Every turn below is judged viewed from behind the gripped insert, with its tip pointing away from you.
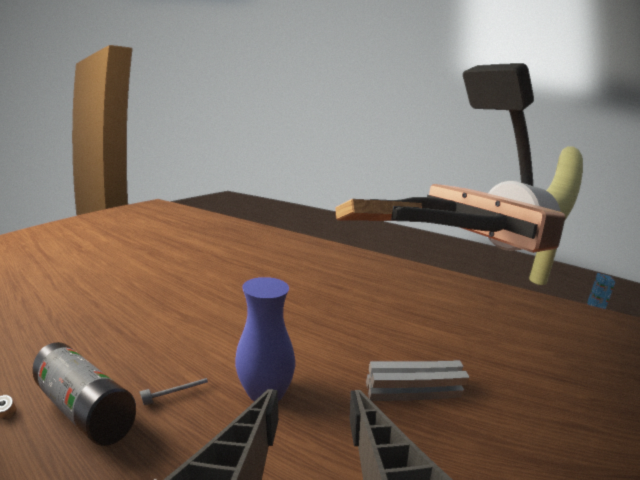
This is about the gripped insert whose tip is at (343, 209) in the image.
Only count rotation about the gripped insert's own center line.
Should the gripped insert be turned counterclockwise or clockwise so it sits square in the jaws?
counterclockwise
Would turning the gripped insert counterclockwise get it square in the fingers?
yes
